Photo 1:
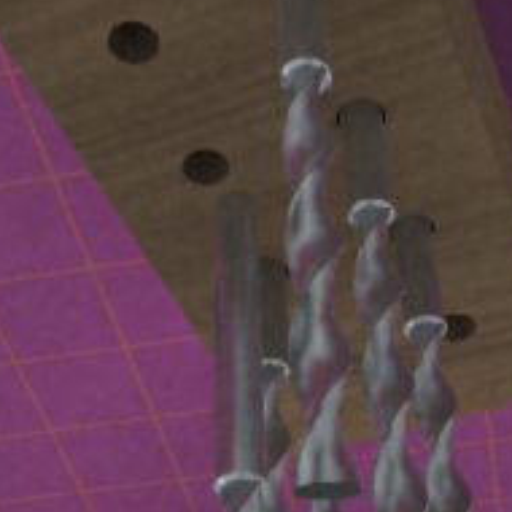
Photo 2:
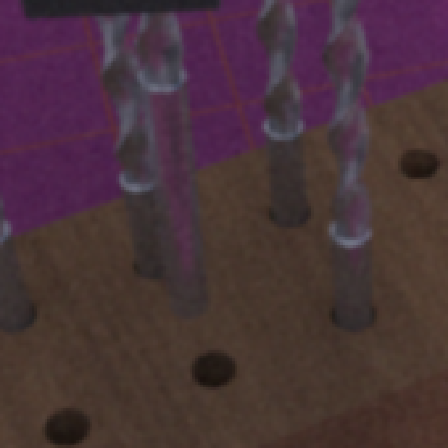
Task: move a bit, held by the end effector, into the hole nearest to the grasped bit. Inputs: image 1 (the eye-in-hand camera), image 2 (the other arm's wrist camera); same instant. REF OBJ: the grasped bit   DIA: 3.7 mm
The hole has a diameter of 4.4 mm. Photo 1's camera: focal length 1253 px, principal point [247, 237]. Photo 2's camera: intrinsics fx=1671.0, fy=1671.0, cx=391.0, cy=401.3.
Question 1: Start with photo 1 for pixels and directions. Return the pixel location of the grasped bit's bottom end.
[234, 204]
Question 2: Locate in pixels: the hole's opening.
[206, 167]
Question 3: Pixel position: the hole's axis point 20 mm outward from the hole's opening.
[199, 332]
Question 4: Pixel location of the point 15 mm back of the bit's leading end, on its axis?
[237, 337]
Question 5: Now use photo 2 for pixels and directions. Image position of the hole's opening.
[213, 369]
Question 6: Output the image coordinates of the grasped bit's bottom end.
[189, 305]
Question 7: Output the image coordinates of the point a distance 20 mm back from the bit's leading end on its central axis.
[171, 153]
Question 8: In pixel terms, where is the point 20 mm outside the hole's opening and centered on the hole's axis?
[192, 233]
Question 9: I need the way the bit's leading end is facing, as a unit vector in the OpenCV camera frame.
[-0.02, 0.59, 0.81]
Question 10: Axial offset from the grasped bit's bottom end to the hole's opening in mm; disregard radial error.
6.7 mm
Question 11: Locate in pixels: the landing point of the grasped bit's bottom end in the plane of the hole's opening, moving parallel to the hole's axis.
[196, 348]
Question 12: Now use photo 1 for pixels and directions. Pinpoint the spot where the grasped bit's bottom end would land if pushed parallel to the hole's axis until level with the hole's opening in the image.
[235, 154]
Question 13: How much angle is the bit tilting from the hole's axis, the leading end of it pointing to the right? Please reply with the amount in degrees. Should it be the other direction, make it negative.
-1
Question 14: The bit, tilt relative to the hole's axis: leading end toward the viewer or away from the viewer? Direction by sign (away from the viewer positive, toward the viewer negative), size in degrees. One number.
-1
